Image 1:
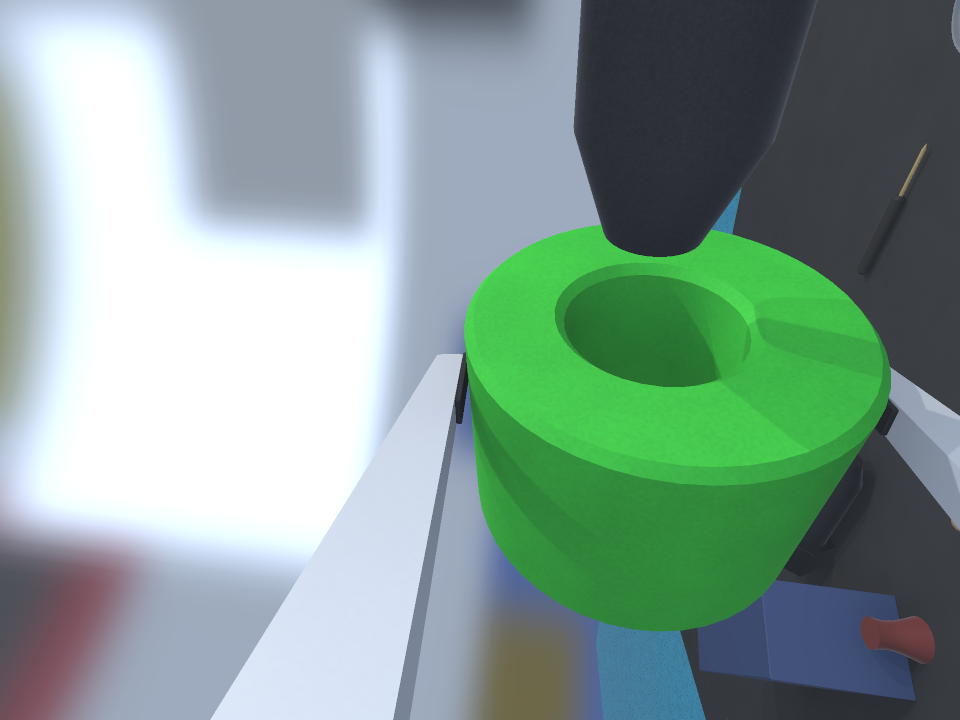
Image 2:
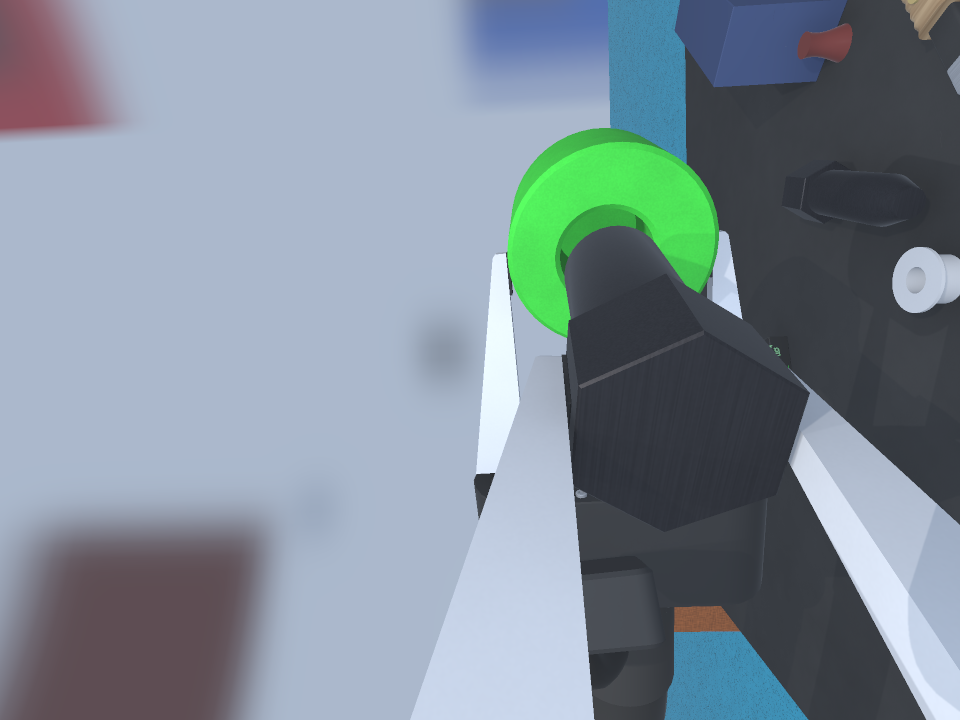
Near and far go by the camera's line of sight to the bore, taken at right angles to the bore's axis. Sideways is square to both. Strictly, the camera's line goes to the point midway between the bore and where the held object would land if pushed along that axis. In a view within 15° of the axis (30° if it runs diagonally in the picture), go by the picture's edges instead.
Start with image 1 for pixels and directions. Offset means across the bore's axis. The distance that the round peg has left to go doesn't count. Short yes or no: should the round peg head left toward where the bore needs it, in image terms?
No
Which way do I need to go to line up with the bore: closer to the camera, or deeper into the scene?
Closer to the camera.
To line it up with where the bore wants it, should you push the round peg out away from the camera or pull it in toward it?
Pull in
